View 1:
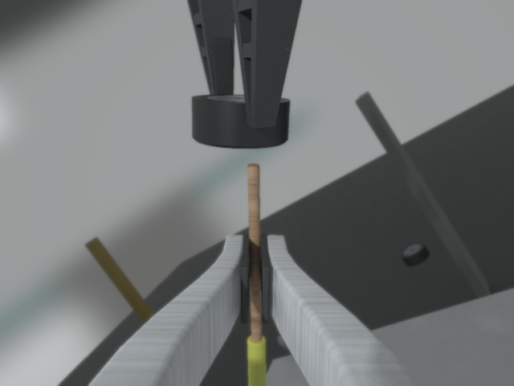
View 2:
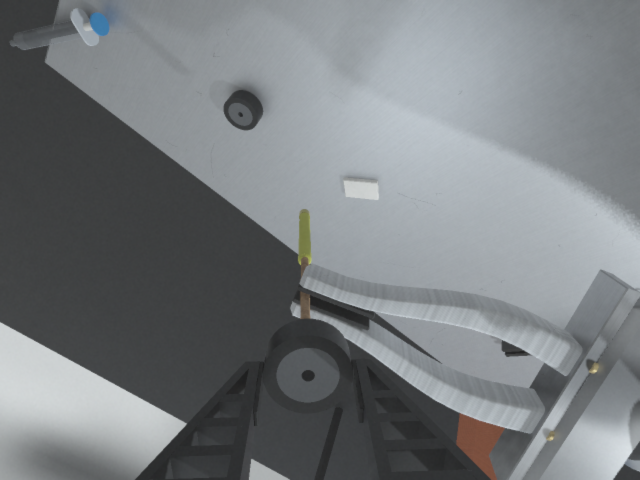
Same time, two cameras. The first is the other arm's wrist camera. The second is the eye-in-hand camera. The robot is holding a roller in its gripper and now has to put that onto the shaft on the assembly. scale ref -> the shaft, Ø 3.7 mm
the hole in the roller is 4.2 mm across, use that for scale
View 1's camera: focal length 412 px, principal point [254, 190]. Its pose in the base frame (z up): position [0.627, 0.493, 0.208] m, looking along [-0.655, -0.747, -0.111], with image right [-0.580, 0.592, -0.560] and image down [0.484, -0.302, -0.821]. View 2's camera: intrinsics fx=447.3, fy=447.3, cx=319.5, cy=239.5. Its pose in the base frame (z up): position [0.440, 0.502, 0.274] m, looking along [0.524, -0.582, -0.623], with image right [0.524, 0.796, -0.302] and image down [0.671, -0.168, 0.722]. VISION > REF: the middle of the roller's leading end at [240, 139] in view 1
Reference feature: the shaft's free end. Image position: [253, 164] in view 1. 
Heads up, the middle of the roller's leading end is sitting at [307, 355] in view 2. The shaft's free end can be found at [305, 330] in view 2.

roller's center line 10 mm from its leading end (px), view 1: [241, 105]
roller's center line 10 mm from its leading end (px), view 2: [308, 372]
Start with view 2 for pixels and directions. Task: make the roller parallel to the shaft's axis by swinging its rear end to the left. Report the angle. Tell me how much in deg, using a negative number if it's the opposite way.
0
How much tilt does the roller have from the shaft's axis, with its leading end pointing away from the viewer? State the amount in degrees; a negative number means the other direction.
3
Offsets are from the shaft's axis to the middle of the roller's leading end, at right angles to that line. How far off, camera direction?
4.2 mm too far from the camera.
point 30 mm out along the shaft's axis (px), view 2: [305, 386]
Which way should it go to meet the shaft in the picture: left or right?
Left
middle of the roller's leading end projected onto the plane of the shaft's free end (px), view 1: [241, 167]
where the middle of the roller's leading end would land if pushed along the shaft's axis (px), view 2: [307, 341]
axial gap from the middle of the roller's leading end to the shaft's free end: 8.3 mm
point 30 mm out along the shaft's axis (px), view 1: [251, 62]
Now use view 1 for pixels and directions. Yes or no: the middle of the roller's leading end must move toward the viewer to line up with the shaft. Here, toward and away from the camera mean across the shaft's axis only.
no
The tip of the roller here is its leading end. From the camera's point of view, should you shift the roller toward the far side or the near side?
The far side
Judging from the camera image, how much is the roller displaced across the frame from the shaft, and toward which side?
3.8 mm toward the left
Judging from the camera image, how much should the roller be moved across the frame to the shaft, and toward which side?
3.8 mm toward the right
